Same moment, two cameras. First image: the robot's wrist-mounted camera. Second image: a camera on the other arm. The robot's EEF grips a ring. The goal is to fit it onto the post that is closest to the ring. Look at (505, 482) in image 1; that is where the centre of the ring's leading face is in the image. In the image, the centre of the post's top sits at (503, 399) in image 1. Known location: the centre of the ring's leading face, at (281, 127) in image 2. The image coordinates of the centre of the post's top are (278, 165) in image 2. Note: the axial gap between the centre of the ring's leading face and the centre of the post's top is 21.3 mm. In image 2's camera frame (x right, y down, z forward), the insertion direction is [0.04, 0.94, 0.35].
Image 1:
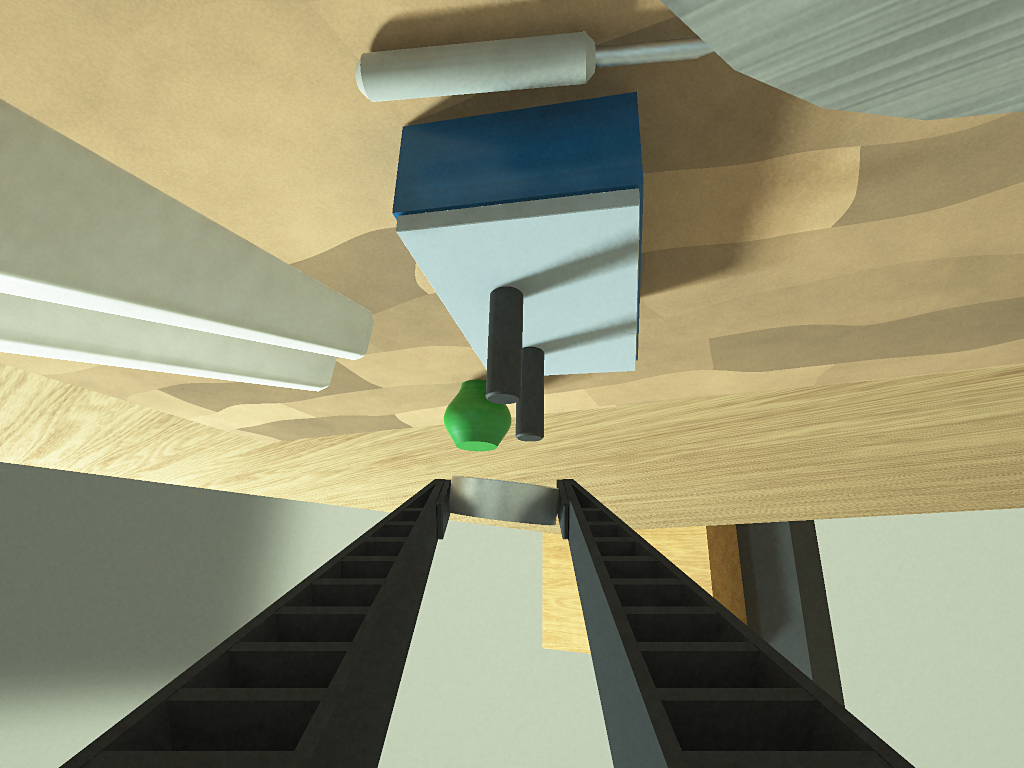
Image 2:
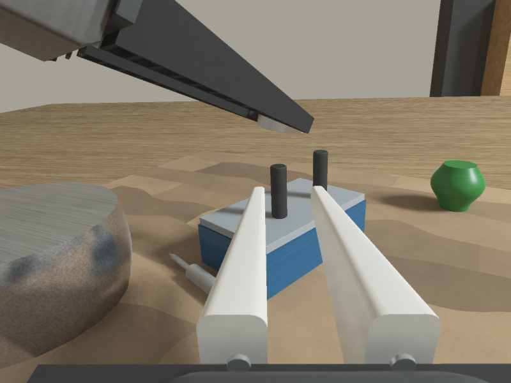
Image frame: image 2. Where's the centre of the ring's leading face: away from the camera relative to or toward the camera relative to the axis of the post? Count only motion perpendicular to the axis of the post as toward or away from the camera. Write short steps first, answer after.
Image 2: leading end at (281, 127), post at (278, 165)
Image 1: leading end at (505, 482), post at (503, 399)
Let g be the gap along the axis, d the offset away from image 2's camera, and s the offset to the right in image 2
s ≈ 2.3 mm
In image 2 it looks 21.3 mm out along the axis: 0.96 g + 0.28 d = 21.3
In image 1 it looks 1.3 mm across the axis (right is positive): 0.82 d - 0.58 s = 1.3
Solving: g = 21.3 mm, d = 3.2 mm
=> Away
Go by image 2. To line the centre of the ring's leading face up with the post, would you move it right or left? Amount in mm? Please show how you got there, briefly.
Leading end at (281, 127), post at (278, 165)
Gap along the axis ≈ 21.3 mm
Pushed straight on, it lands at (282, 164)
Its miss has a component of 3.9 px right
Scale that way ≈ 1.73 px/mm
Offset = 3.9 / 1.73 = 2.3 mm
=> 2.3 mm left
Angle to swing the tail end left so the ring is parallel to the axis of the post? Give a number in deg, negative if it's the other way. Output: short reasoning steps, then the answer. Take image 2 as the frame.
Leading end at (281, 127)
10 mm back along its center line: (284, 110)
If it were straight, that would be at (281, 109)
The difference has a component of 3.2 px right
At about 1.81 px/mm, that's 3.2 / 1.81 = 1.8 mm
Its tail end leans asin(1.8 / 10) = 10° that way, so its leading end points left
=> 10
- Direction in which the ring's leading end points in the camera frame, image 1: [0.12, -0.97, 0.20]
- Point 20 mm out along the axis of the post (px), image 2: (277, 131)
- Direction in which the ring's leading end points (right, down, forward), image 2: [-0.14, 0.93, 0.34]
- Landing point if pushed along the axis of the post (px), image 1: (508, 403)
